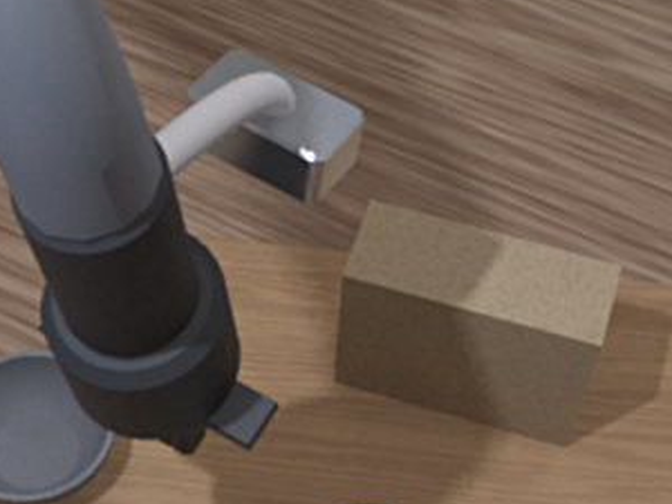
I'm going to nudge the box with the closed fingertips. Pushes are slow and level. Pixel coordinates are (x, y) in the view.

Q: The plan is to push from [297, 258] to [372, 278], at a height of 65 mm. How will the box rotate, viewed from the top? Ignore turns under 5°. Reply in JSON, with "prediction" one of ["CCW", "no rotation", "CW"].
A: {"prediction": "no rotation"}
